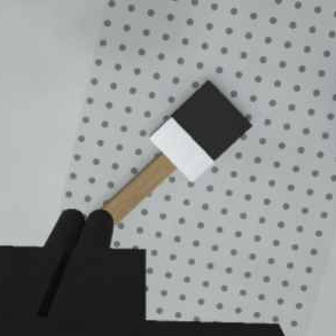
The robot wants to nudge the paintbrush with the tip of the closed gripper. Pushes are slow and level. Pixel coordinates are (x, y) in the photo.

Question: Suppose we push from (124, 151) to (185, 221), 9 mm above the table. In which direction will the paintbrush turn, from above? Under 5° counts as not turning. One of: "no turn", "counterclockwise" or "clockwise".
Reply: counterclockwise
